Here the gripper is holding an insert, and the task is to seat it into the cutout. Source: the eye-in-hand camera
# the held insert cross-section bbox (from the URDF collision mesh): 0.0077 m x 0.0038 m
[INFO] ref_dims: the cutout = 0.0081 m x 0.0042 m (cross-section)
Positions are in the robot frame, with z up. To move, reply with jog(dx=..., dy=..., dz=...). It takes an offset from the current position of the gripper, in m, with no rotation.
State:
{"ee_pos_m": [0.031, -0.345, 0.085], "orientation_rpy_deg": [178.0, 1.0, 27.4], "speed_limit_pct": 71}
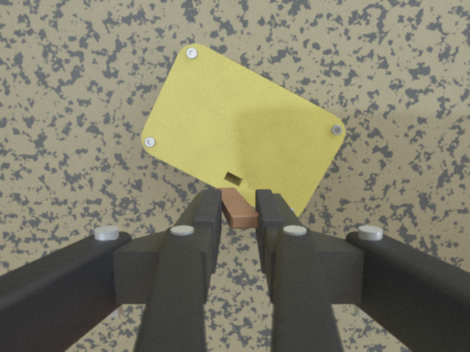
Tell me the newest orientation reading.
[178.0, 1.0, 27.4]
